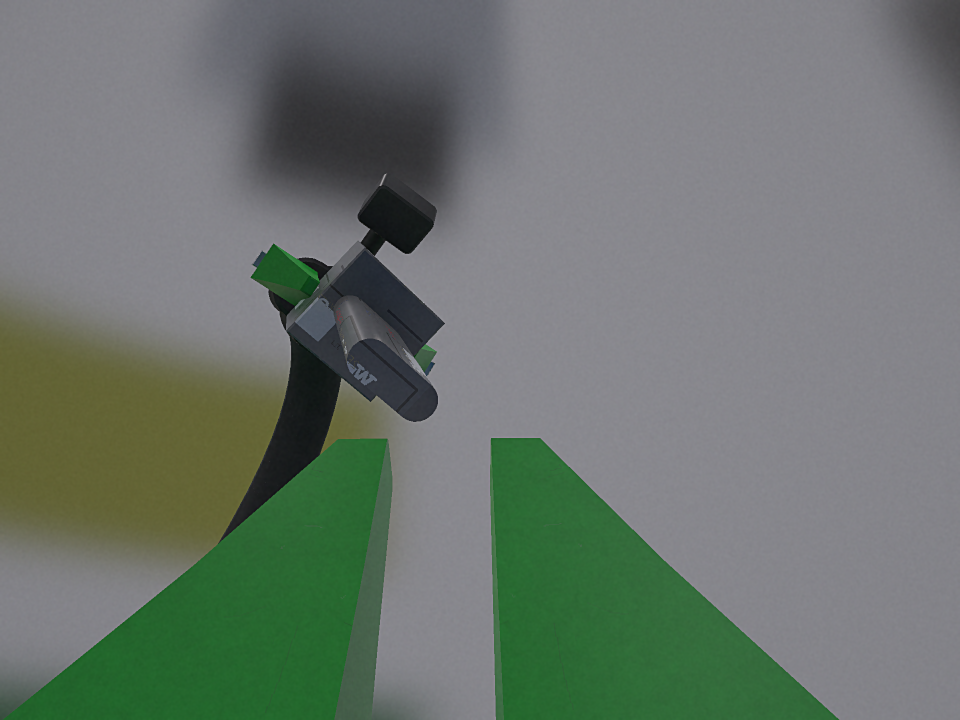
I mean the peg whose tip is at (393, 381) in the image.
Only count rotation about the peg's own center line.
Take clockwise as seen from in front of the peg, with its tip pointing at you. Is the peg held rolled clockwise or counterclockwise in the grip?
clockwise
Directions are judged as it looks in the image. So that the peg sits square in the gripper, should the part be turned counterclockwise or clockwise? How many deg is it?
counterclockwise, 9°
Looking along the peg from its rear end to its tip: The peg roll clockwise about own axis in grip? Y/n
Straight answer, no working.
no
